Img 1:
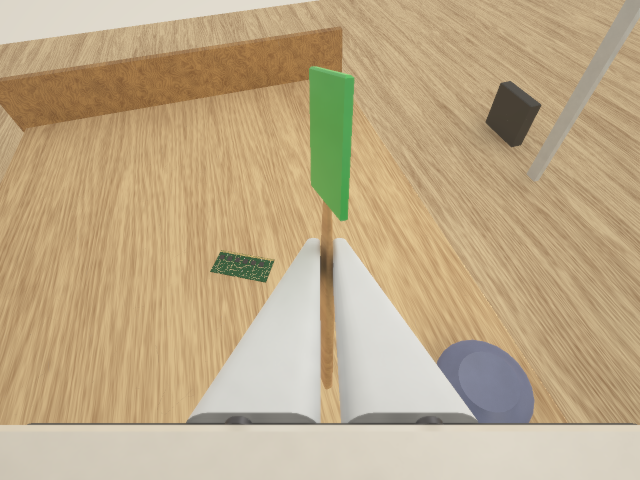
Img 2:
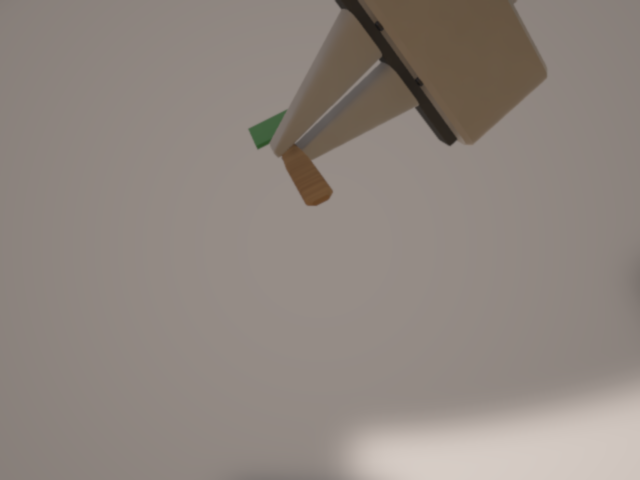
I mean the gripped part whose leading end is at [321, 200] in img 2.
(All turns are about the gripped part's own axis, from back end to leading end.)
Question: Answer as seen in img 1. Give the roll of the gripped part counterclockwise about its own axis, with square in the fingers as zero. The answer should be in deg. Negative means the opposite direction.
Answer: 18

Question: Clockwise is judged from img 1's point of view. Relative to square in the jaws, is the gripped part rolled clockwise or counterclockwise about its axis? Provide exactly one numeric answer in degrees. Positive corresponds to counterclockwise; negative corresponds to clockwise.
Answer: 18

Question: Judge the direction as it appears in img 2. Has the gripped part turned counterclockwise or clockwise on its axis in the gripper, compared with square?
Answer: Clockwise

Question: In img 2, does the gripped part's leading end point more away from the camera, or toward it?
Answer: Toward
